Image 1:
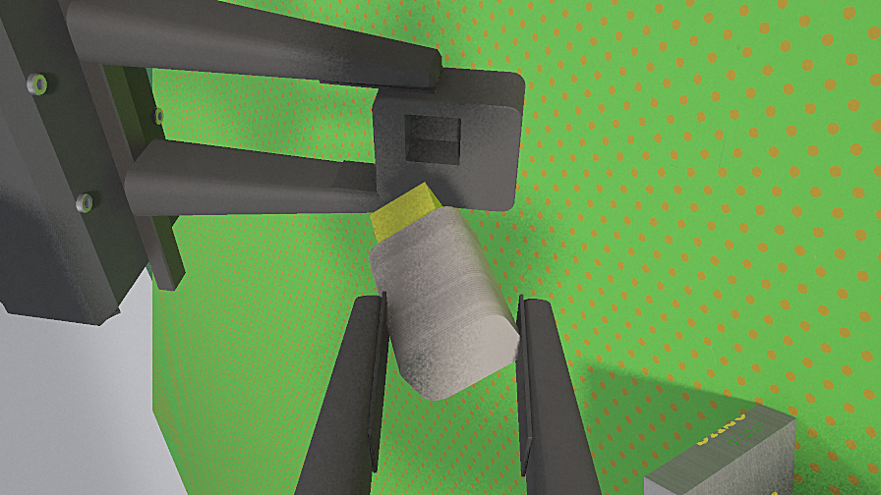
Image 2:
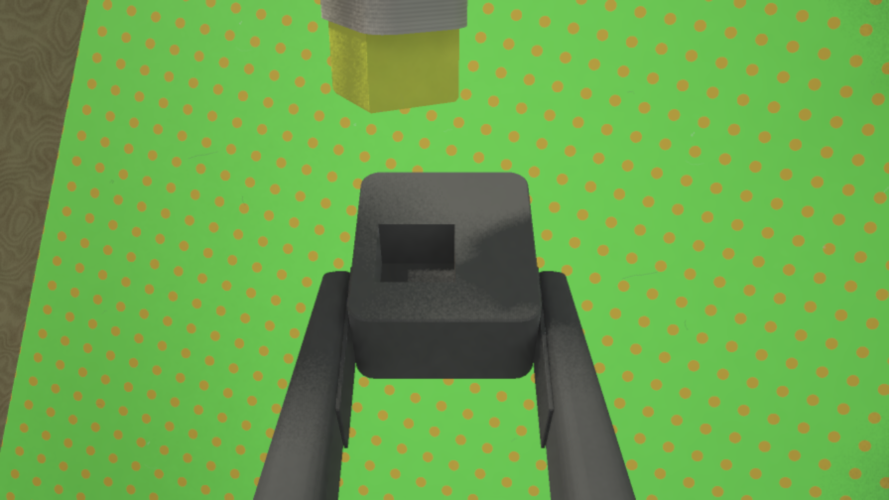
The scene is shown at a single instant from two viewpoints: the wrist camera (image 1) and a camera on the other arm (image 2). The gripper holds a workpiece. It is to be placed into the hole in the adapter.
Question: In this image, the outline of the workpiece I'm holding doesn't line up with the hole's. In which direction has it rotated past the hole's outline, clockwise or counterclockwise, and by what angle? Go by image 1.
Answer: Counterclockwise, 28°.

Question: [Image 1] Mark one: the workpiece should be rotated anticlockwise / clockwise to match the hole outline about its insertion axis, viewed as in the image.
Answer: clockwise

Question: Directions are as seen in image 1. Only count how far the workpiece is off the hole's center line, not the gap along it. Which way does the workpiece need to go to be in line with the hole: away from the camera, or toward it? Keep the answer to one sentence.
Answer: It needs to go away from the camera.

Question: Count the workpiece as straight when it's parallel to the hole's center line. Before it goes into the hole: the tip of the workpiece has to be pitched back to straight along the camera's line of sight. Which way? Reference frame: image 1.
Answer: Toward the lens

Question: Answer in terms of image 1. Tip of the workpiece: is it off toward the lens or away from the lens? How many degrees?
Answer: Away from the lens, 5°

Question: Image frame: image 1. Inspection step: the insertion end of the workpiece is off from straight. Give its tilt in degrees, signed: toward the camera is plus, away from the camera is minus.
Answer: -5°

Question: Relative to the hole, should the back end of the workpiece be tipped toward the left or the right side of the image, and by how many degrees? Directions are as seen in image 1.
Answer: Toward the left side, 21 degrees

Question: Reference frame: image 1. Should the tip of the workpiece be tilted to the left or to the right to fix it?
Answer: The tip should be tilted to the right.

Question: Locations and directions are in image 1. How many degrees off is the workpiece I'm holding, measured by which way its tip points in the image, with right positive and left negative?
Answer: -21°

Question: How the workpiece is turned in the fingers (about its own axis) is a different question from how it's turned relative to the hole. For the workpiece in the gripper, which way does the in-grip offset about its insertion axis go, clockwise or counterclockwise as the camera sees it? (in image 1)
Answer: counterclockwise

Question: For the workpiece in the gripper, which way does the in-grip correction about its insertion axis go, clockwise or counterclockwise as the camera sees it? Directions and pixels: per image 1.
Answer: clockwise

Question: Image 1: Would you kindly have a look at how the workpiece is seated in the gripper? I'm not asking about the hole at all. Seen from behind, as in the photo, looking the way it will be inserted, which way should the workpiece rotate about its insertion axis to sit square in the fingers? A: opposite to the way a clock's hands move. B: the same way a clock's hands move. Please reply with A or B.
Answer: B
